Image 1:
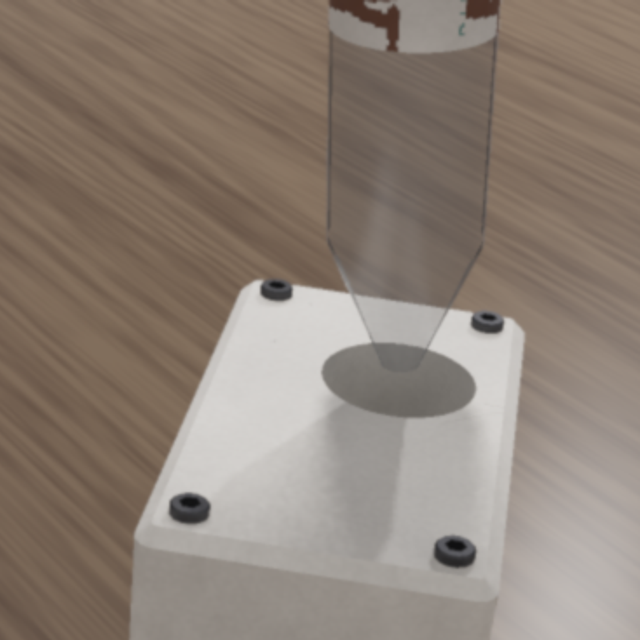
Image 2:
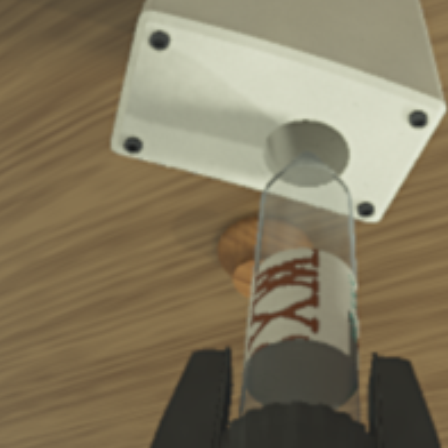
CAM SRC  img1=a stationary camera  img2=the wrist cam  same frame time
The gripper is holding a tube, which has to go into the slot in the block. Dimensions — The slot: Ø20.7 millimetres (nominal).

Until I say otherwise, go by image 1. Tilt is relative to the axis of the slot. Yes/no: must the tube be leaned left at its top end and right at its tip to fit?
no
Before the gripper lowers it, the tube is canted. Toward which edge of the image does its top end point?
Left
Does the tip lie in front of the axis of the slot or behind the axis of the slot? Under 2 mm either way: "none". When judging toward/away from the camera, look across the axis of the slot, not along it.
none
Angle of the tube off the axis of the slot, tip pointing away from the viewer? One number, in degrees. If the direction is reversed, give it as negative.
1.6
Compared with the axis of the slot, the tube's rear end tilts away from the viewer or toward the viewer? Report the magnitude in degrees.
1.6 degrees toward
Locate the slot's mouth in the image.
(398, 378)
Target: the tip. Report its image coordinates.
(400, 363)
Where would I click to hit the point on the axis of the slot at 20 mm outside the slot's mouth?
(418, 239)
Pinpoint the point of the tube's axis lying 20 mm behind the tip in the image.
(405, 223)
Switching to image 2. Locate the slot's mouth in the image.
(306, 154)
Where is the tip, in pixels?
(307, 160)
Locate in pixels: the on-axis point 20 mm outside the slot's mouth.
(305, 210)
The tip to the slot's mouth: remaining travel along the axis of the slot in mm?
2.1 mm
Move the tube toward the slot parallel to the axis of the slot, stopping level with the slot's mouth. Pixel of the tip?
(307, 154)
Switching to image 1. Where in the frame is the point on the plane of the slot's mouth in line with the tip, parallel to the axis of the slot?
(398, 377)
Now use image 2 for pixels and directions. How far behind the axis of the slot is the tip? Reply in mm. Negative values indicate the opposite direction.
0.0
